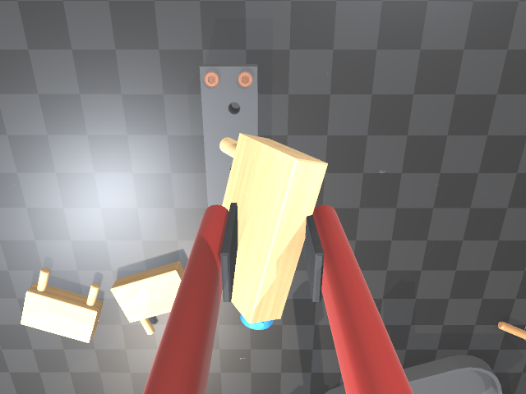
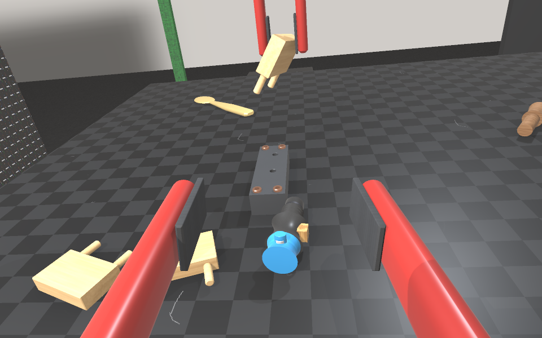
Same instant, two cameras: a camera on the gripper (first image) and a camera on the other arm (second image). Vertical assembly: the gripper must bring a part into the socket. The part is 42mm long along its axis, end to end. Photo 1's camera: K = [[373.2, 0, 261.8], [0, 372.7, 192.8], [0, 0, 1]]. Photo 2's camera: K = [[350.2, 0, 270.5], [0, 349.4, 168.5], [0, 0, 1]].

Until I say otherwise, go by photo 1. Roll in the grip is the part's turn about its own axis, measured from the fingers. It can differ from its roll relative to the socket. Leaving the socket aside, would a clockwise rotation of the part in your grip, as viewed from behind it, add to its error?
Yes
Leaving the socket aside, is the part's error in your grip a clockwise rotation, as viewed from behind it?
Yes
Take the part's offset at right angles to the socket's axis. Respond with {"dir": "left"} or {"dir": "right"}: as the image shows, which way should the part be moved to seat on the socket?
{"dir": "right"}
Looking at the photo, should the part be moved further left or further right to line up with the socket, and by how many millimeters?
Further right, 2.3 mm
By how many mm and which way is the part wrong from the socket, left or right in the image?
2.3 mm left
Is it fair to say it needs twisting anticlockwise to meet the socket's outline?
Yes
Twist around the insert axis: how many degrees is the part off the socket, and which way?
17°, clockwise
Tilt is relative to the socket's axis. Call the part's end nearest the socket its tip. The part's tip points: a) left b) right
a
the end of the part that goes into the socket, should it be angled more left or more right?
right
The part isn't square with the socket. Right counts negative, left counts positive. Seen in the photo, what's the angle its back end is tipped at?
-31°
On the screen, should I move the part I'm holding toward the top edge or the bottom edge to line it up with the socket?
top
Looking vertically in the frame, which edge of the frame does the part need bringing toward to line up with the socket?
The top edge
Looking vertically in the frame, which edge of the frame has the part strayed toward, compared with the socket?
The bottom edge
